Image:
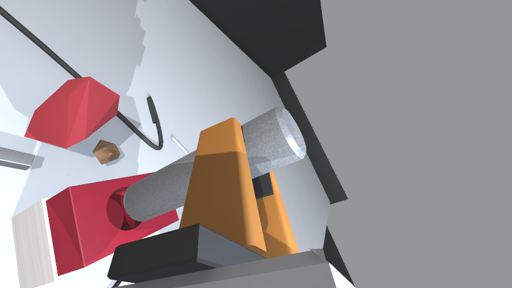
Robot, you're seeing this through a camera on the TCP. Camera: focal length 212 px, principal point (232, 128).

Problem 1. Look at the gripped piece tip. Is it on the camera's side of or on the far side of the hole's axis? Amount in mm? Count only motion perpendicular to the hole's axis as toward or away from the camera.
0 mm
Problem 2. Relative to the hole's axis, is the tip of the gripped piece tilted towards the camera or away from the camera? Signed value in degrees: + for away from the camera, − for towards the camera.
3.3
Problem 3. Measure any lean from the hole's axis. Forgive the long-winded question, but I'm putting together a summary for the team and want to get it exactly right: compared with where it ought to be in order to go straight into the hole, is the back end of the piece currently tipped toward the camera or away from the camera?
Toward
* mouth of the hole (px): (127, 207)
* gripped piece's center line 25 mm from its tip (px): (166, 189)
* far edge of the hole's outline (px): (144, 200)
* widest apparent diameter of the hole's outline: 44 px
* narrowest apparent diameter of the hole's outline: 39 px
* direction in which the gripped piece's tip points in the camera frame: [-0.79, 0.43, 0.43]
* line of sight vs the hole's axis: 36.4°
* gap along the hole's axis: 12 mm
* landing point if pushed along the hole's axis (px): (128, 207)
